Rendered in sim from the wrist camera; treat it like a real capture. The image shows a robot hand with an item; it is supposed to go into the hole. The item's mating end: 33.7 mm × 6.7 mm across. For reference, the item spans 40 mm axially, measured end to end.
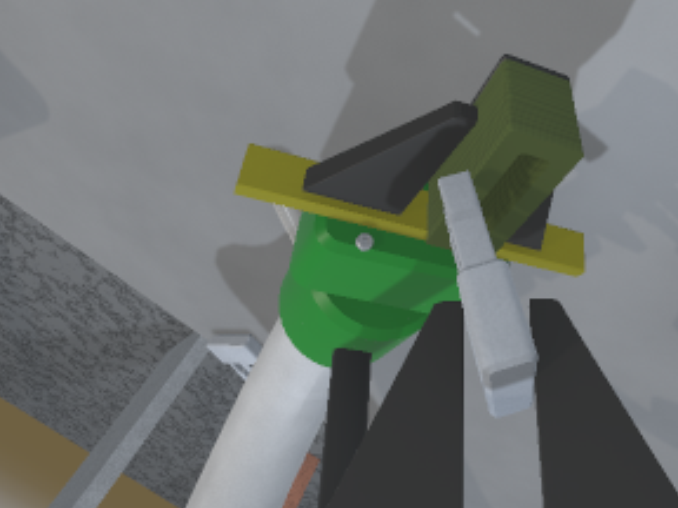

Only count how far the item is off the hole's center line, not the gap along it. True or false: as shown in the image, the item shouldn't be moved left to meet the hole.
True

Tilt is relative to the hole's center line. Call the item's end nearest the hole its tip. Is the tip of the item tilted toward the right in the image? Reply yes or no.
no

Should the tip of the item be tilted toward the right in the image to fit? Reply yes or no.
yes

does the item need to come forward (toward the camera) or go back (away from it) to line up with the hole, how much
back, 2 mm

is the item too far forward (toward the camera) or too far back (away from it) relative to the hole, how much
too far forward, 2 mm

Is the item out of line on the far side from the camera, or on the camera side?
On the camera side, 2 mm.

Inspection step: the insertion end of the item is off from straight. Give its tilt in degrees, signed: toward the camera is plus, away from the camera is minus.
7°

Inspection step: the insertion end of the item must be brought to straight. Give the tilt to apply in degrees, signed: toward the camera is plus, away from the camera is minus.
-7°

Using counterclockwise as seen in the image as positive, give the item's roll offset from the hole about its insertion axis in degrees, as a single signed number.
30

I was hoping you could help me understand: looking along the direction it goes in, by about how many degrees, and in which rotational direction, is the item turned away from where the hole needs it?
30° counterclockwise

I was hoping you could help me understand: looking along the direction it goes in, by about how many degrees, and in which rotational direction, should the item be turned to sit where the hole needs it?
30° clockwise
